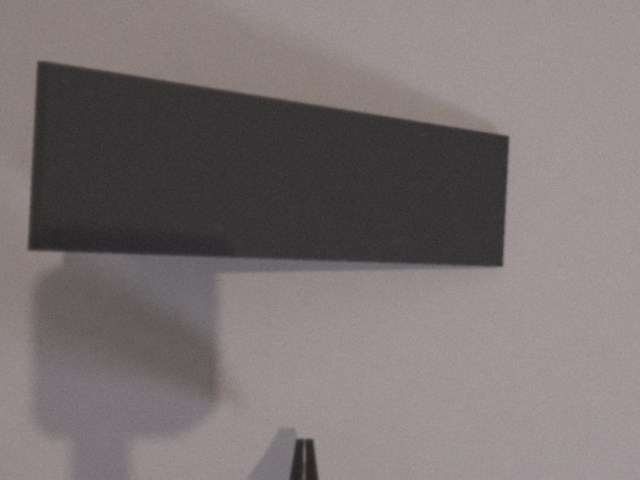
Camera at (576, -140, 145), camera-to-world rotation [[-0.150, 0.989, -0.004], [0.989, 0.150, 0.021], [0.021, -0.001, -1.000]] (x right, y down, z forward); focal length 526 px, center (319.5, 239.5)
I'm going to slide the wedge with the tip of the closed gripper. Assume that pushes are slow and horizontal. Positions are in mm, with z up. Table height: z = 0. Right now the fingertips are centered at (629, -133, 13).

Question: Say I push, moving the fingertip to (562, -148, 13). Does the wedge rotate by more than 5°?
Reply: Yes.
